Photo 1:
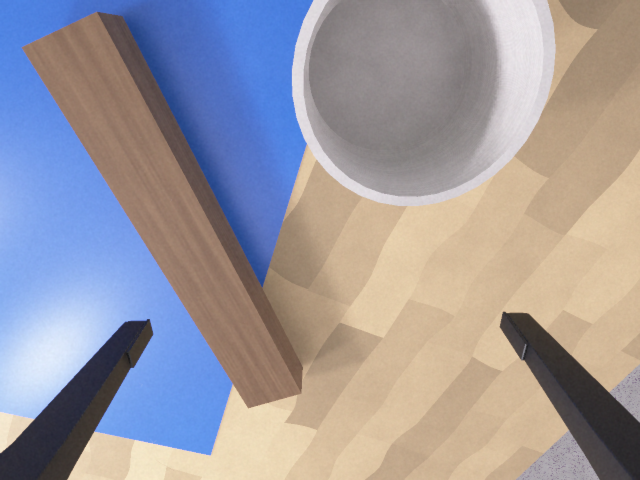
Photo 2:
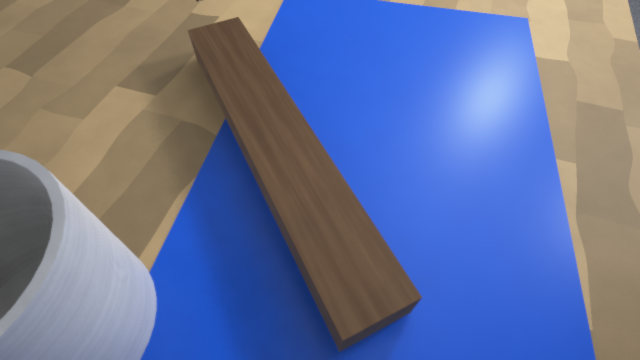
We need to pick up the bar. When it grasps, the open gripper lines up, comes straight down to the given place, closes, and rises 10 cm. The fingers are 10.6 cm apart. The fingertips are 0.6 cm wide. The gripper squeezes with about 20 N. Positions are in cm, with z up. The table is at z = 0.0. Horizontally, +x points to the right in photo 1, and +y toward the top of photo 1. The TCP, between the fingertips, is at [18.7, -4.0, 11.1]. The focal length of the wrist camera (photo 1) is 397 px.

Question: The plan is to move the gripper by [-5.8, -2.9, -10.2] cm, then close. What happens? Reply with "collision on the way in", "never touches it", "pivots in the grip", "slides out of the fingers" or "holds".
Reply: holds

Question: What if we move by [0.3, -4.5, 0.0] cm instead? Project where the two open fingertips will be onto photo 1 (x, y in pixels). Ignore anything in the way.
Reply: [184, 428] and [485, 423]
